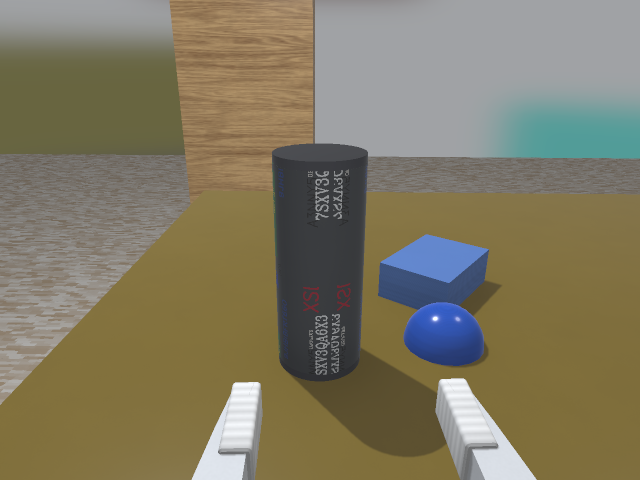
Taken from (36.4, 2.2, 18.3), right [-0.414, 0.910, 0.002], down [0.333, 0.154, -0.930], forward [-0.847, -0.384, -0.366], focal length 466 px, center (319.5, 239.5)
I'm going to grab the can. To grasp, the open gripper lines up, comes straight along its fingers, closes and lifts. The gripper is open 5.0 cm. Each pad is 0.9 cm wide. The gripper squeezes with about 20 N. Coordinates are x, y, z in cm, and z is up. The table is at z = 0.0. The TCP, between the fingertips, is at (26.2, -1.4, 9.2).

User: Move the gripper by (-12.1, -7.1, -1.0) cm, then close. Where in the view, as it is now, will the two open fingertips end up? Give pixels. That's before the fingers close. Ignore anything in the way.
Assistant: (265, 246) and (352, 245)

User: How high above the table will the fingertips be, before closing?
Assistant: 8.2 cm

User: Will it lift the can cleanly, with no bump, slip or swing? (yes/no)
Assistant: no

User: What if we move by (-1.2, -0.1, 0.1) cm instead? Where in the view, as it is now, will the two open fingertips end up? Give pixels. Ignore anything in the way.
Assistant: (278, 371) and (440, 368)

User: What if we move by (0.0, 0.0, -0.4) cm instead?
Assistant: (262, 409) and (435, 405)

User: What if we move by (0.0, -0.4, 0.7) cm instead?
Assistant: (247, 373) and (423, 370)

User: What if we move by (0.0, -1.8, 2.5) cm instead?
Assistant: (201, 309) and (379, 307)

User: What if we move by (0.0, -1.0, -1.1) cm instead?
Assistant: (236, 419) and (401, 416)

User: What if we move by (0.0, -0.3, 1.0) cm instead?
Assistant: (251, 366) and (429, 364)

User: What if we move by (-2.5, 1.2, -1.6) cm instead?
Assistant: (333, 401) and (482, 398)

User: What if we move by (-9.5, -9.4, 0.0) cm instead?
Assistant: (203, 238) and (297, 237)
